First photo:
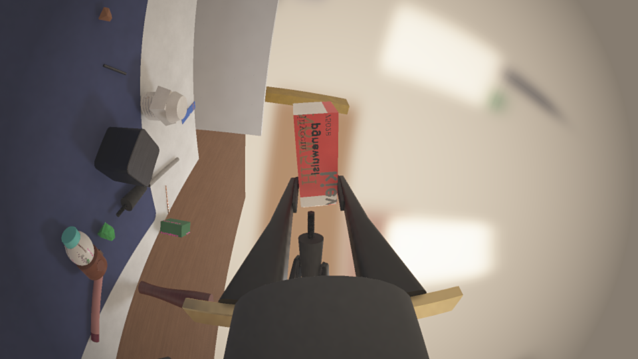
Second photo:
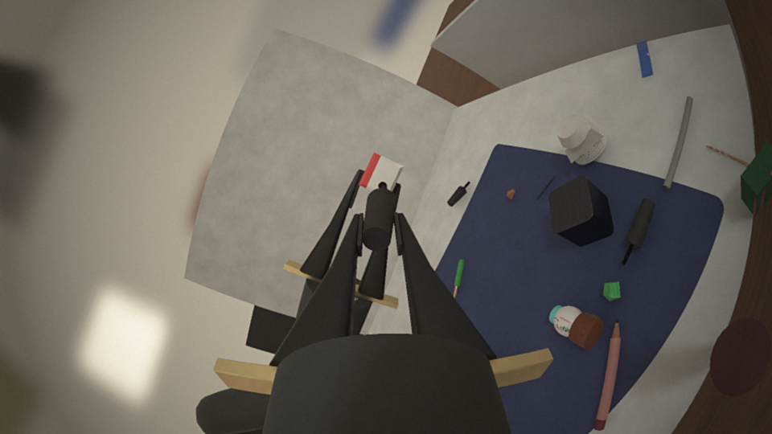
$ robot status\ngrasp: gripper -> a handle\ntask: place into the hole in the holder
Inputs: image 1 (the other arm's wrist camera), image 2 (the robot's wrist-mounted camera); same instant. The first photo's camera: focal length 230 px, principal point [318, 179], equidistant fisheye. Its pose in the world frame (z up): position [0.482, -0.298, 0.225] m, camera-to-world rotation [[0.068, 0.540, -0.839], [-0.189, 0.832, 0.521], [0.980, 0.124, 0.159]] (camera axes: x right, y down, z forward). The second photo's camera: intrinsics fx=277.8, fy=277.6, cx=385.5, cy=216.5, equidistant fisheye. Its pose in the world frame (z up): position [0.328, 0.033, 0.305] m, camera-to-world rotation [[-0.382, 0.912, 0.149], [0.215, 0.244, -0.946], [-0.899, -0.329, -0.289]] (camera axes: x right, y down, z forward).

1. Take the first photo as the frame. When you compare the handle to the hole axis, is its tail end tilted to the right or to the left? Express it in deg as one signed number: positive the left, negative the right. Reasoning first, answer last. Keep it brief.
Leading end at [311, 212]
50 mm back along its center line: [310, 263]
If it were straight, that would be at [313, 251]
The difference has a component of 3.5 px to the left
At about 1.08 px/mm, that's 3.5 / 1.08 = 3.2 mm
Its tail end leans asin(3.2 / 50) = 4° that way, so its leading end points to the right
=> +4

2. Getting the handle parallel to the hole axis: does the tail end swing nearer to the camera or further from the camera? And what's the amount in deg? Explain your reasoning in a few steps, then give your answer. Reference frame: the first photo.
Leading end at [311, 212]
50 mm back along its center line: [310, 263]
If it were straight, that would be at [313, 251]
The difference has a component of 13.9 px nearer to the camera
At about 0.84 px/mm, that's 13.9 / 0.84 = 16.5 mm
Its tail end leans asin(16.5 / 50) = 19° that way, so its leading end points further from the camera
=> 19° further

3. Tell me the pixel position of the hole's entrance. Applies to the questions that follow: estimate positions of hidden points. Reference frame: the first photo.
[312, 202]

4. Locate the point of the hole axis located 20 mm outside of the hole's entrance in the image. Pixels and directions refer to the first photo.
[313, 220]

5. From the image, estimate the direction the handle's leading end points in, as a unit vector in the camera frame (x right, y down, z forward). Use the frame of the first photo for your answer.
[0.02, -0.97, -0.23]

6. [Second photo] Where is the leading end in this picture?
[383, 188]

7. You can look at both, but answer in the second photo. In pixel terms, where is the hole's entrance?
[382, 186]

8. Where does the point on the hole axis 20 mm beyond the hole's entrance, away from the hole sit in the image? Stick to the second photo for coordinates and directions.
[382, 187]

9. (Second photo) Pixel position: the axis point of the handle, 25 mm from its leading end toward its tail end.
[381, 202]

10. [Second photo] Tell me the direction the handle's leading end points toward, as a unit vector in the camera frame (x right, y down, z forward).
[0.05, -0.49, 0.87]

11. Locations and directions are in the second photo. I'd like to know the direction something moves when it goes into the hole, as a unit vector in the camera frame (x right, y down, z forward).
[-0.02, -0.17, 0.99]

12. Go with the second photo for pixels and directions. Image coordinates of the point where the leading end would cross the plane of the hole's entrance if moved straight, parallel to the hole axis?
[383, 188]

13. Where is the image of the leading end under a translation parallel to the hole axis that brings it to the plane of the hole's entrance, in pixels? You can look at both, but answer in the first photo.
[310, 203]
